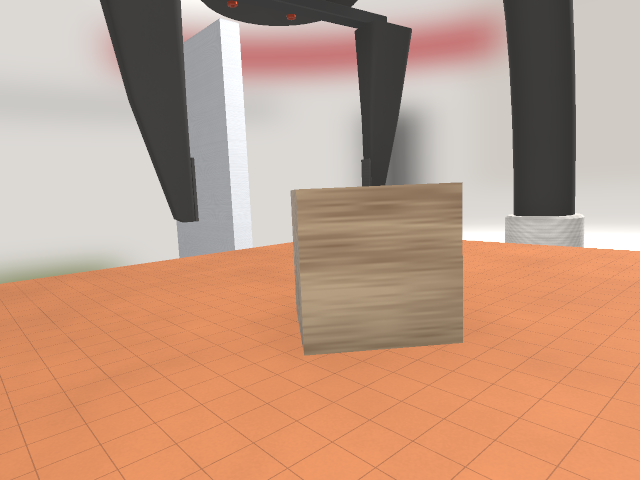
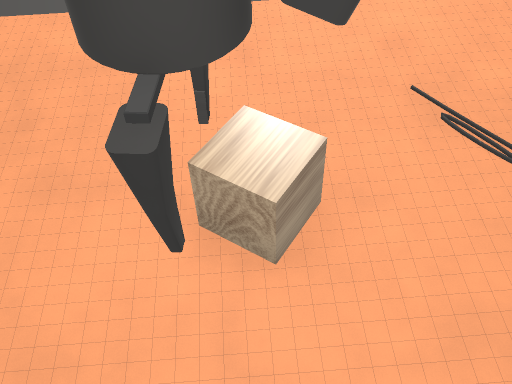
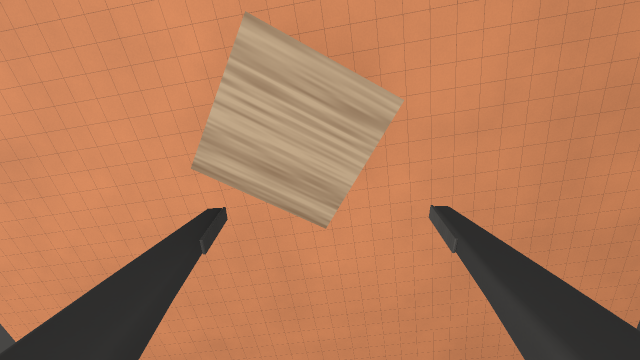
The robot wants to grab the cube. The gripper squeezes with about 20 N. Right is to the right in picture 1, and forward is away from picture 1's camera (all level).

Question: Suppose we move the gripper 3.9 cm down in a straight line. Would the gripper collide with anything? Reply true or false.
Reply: false
